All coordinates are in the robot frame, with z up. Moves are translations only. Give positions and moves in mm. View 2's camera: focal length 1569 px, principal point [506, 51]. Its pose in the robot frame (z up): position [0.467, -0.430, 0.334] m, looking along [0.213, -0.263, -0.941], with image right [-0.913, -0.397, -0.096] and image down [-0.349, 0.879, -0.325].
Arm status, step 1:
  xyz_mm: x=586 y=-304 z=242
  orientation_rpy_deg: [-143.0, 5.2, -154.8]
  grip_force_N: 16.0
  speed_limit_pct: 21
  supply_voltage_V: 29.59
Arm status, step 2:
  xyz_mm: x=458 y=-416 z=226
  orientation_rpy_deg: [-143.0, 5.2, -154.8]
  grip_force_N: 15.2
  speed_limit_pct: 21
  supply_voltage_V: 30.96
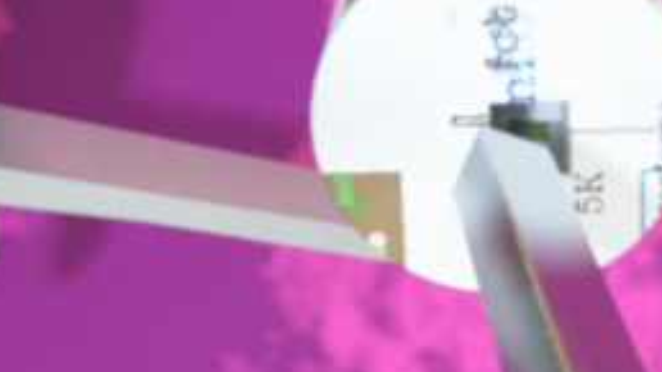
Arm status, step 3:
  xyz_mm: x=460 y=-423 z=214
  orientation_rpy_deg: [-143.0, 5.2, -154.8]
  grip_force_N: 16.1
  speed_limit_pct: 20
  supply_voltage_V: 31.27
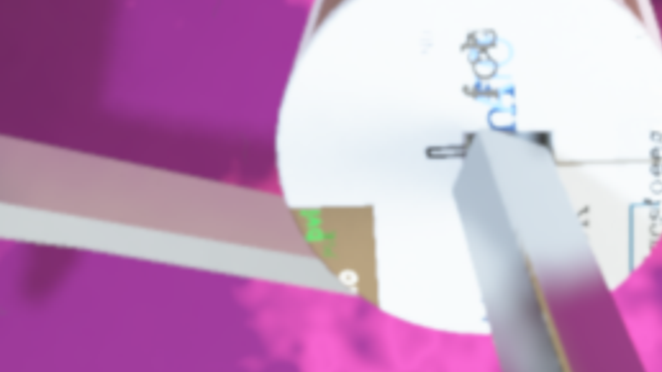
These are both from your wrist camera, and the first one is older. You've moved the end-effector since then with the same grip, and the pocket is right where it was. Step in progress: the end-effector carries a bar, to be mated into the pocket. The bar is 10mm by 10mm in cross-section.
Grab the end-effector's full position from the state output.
x=460 y=-423 z=214

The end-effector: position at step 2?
x=458 y=-416 z=226

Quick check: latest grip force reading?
16.1 N
